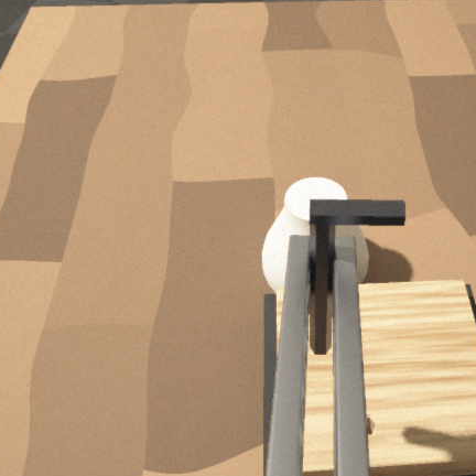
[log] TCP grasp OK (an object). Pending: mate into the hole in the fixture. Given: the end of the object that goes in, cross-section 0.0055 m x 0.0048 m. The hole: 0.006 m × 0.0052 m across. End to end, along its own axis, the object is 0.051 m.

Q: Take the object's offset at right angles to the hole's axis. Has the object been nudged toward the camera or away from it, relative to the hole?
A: Away from it
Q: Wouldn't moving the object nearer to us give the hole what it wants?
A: Yes
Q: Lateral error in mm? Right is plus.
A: -13.3 mm
